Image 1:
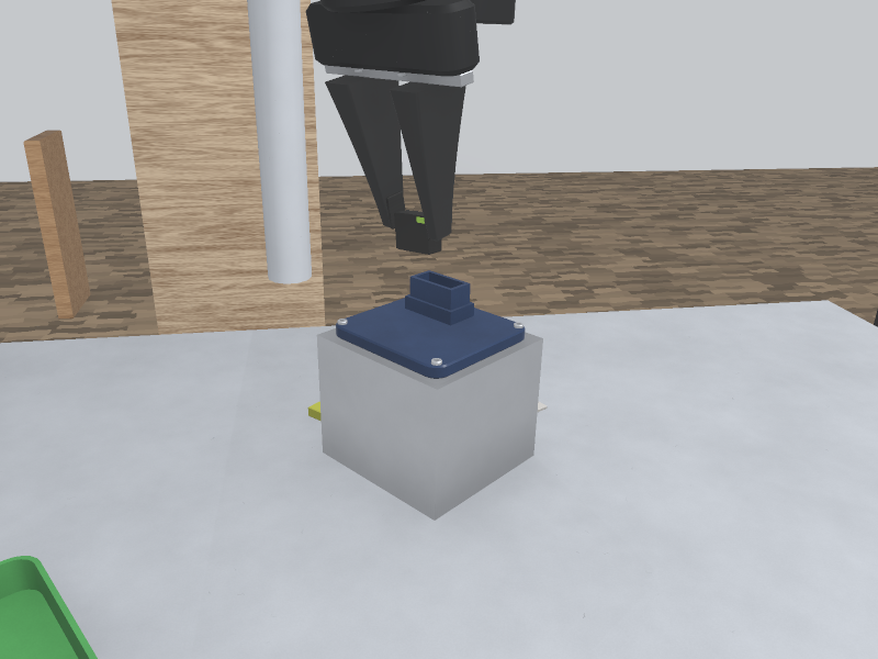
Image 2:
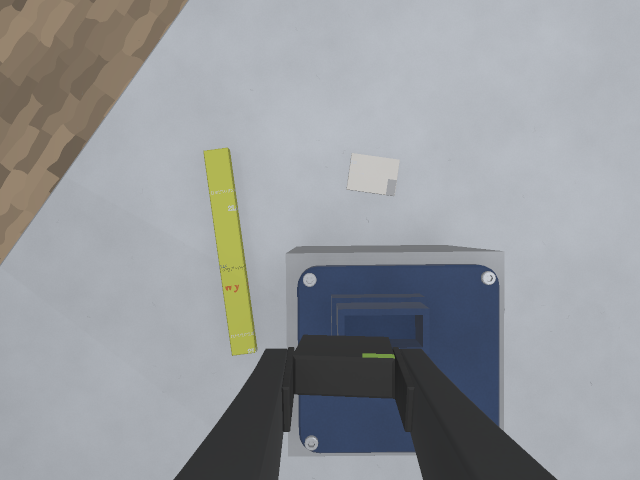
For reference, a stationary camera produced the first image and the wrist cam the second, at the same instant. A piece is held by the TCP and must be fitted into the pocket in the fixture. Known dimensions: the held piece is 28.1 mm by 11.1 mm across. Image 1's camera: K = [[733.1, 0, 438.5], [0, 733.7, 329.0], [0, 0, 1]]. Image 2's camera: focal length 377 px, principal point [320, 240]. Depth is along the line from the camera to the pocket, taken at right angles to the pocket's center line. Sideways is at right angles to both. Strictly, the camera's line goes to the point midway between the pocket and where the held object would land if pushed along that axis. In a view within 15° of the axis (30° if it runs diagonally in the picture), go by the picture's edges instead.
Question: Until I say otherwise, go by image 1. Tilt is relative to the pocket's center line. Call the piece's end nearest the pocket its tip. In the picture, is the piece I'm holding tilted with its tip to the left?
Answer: No
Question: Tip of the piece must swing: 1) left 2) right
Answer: 1
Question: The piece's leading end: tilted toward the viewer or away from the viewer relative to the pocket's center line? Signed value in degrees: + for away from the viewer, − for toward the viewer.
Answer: -4.0
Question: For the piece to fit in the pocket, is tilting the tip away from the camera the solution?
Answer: Yes
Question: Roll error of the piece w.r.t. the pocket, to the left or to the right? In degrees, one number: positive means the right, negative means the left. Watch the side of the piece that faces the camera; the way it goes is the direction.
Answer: -0.6
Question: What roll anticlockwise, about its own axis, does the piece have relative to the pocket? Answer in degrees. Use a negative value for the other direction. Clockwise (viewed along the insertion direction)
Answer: -0.6
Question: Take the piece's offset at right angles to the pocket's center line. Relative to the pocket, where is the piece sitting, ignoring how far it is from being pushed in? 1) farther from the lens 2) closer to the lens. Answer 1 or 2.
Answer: 1
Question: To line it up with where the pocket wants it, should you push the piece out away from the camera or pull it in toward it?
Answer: Pull in
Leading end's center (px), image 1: [419, 250]
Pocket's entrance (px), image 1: [439, 279]
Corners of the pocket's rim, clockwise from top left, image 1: [415, 276], [429, 272], [464, 283], [450, 288]
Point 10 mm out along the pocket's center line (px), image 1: [440, 264]
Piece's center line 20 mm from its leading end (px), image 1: [417, 217]
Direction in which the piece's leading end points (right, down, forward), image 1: [0.05, 0.94, 0.33]
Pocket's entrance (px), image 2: [383, 331]
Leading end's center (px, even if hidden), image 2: [345, 351]
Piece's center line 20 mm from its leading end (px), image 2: [343, 374]
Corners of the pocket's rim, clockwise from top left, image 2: [344, 315], [423, 314], [423, 347], [344, 348]
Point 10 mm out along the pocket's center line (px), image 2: [388, 339]
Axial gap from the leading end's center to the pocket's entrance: 16 mm
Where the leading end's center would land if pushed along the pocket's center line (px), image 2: [342, 338]
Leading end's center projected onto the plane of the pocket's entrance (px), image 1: [418, 274]
